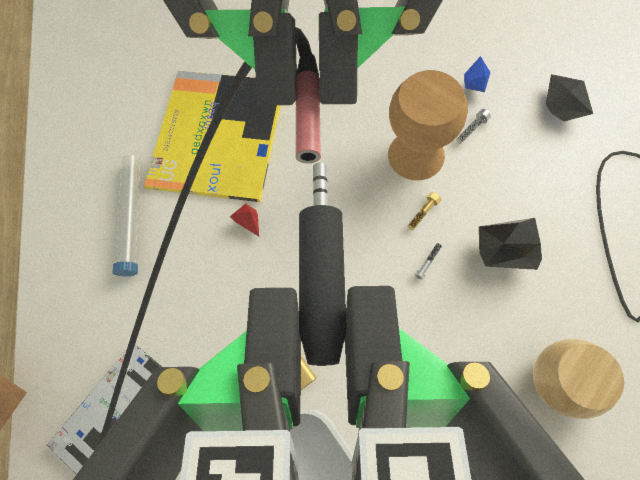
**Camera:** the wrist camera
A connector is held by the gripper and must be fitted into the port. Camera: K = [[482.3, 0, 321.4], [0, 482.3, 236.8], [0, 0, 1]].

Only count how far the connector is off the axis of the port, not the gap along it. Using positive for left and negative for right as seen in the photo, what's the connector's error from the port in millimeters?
-3.0 mm

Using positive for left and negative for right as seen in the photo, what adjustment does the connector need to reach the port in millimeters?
+3.0 mm
